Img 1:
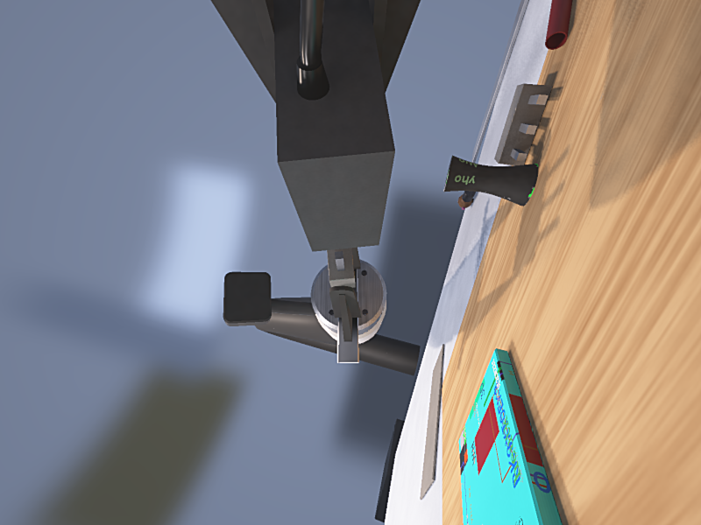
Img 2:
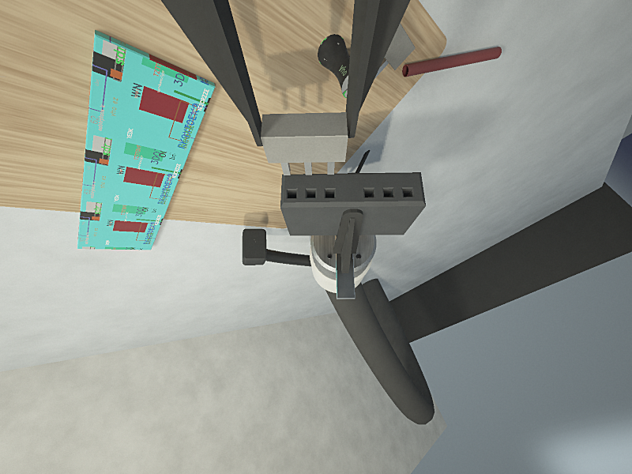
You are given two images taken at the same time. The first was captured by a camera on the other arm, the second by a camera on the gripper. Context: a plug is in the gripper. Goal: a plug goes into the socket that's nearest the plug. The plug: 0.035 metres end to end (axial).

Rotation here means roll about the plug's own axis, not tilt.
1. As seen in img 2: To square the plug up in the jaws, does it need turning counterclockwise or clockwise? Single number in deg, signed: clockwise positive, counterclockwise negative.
-5
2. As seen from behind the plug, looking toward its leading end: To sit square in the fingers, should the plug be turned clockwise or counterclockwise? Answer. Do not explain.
Counterclockwise
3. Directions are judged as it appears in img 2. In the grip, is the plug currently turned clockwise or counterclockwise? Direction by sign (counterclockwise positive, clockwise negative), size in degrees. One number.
-5
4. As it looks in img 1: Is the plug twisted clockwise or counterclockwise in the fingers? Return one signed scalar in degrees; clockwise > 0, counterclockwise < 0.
-5
